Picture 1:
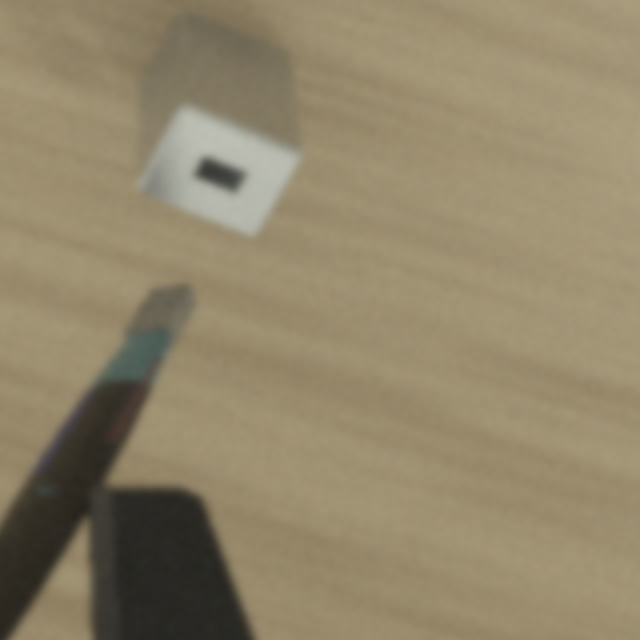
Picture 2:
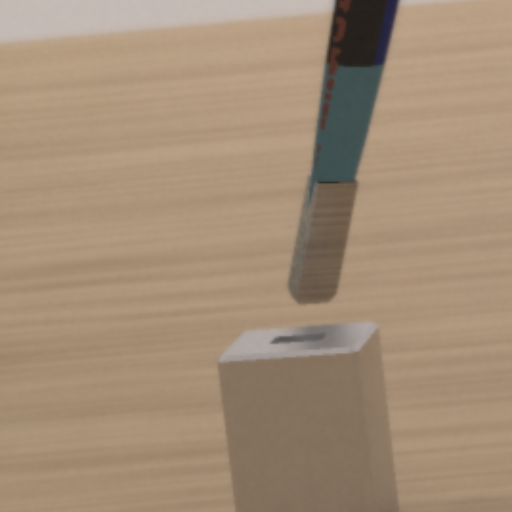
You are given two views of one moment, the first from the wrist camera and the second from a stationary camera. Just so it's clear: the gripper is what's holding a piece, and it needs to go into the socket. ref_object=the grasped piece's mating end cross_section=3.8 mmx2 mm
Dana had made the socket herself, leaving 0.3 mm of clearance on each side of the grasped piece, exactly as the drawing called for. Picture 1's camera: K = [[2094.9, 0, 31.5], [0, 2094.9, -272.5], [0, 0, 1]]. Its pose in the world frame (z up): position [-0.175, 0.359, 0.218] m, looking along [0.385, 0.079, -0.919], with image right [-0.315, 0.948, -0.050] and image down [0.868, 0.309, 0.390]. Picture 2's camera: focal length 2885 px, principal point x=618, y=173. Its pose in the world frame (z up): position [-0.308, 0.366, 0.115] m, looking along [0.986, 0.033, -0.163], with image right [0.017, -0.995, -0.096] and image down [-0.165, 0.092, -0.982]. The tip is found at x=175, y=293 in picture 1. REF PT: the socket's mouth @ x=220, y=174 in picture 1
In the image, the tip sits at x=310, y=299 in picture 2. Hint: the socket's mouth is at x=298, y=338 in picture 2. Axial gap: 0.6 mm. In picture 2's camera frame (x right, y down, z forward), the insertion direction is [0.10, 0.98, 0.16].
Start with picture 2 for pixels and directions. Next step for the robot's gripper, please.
Tilt the piece's back end 15.7° left and 15.1° farther from the camera, pivoting on its tip. Roll it 39.1° clockwise, as seen from its back end. Shift the piece 1.4 mm left and 12.7 mm closer to the camera. Then push it straight in.
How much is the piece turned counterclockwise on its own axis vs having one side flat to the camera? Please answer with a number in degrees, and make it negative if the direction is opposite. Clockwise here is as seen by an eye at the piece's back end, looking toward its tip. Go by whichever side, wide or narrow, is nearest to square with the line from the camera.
+31.4
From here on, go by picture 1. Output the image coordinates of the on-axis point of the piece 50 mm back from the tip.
x=21, y=556
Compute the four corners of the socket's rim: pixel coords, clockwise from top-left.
x=203, y=154, x=249, y=172, x=236, y=194, x=190, y=176
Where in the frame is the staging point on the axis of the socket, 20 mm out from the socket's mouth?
x=228, y=325
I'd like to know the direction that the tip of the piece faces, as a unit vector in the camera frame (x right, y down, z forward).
[0.27, -0.09, 0.96]
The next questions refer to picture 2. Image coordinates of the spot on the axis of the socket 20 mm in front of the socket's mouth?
x=270, y=99
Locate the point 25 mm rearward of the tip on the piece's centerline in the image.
x=361, y=33
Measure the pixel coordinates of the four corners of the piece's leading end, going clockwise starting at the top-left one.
x=291, y=296, x=320, y=294, x=328, y=302, x=299, y=304
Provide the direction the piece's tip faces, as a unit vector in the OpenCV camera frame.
[-0.21, 0.91, 0.37]
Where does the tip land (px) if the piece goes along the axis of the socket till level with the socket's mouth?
x=310, y=306
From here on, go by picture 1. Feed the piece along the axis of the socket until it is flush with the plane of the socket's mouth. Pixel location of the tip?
x=175, y=289
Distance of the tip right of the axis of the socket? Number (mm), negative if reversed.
-4.3
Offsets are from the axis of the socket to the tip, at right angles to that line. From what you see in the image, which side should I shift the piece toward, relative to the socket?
The right
